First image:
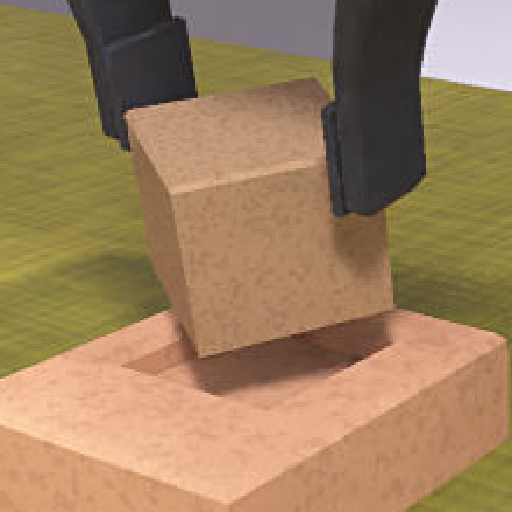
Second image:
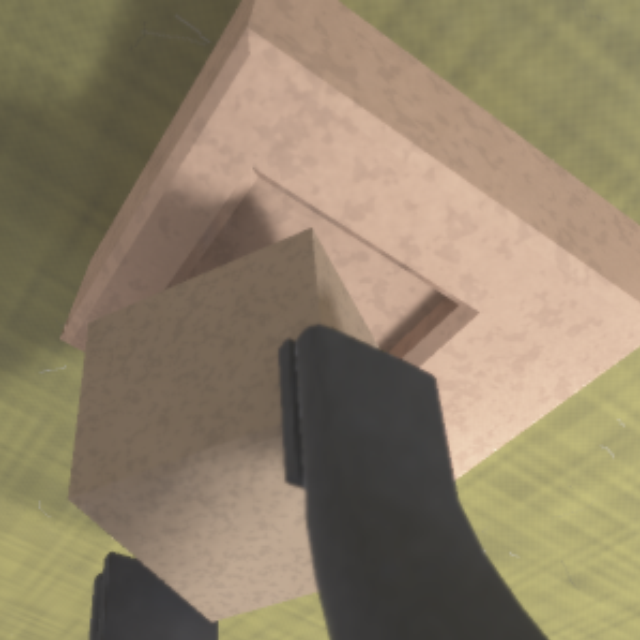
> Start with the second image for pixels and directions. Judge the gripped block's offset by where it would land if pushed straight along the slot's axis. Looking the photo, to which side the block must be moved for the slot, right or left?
Right

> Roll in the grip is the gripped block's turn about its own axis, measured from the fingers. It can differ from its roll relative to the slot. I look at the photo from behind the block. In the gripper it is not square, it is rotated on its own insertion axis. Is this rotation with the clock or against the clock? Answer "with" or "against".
with

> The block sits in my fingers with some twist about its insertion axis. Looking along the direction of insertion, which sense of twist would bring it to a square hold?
Counterclockwise

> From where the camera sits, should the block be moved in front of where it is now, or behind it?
behind

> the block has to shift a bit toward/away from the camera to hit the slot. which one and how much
away, 0.9 mm

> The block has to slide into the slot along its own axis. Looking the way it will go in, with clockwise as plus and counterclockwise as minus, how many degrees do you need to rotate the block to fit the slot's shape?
-32°

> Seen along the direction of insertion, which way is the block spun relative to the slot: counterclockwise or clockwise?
It's spun clockwise.

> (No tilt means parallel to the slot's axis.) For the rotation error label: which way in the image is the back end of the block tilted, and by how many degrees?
Right, 10°

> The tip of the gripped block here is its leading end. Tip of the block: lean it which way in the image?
Right

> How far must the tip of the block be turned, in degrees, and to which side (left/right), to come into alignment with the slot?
10 degrees, right
